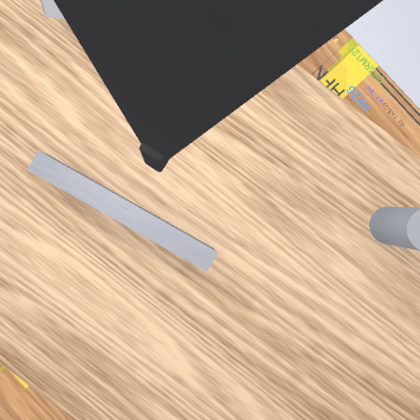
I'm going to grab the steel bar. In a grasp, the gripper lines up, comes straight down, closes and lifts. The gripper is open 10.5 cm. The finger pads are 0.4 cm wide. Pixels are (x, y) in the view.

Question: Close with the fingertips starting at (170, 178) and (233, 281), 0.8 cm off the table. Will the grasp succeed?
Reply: No.
